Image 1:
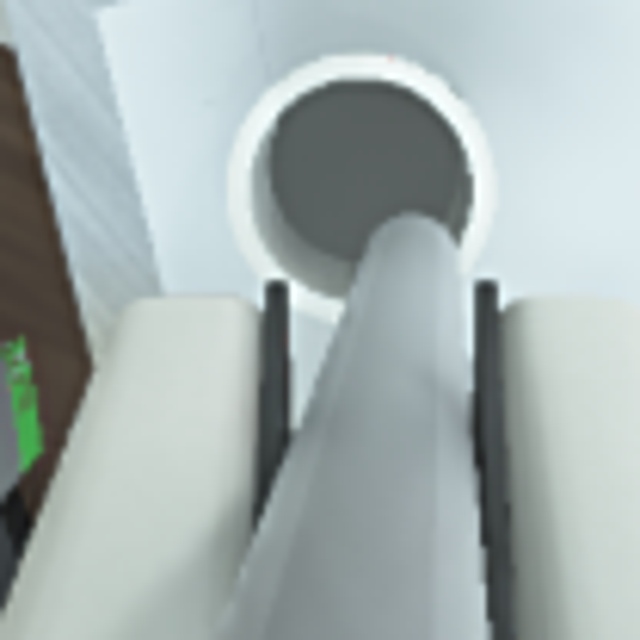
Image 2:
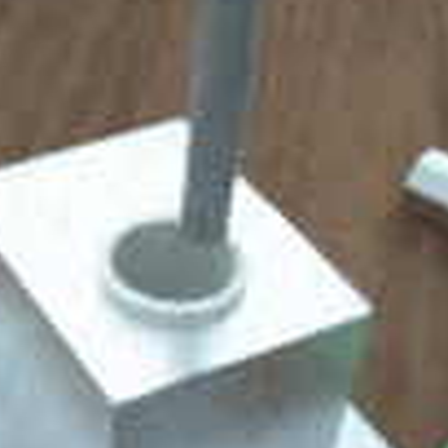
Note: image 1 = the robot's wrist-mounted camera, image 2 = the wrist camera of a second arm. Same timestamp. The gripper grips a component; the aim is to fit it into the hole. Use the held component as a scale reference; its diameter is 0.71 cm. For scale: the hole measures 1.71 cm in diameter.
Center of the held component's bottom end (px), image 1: (411,261)
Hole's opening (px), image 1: (361,190)
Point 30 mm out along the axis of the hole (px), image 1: (356,224)
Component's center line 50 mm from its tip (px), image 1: (399,348)
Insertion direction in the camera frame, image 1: [0.00, -0.08, 1.00]
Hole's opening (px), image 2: (173,260)
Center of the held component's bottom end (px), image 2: (203,228)
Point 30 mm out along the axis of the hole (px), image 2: (195,50)
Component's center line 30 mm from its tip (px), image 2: (228,20)
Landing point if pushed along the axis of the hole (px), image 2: (202,237)
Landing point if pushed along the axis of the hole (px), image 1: (411,259)
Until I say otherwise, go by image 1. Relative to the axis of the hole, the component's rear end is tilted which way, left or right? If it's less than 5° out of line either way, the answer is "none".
none
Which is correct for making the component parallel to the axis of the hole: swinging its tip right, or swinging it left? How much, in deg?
Left, 2°
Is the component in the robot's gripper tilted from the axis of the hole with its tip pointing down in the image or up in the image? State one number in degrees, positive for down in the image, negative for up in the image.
1
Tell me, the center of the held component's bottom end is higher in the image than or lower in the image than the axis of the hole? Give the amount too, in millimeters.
Lower, 5 mm
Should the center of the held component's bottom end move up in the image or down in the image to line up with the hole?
Up
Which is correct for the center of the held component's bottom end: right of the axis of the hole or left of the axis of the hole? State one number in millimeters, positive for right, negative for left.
4
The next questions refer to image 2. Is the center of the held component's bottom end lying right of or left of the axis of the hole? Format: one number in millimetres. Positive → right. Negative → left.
3
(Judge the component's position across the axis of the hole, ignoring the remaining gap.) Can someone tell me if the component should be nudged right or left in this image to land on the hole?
It should be nudged left.
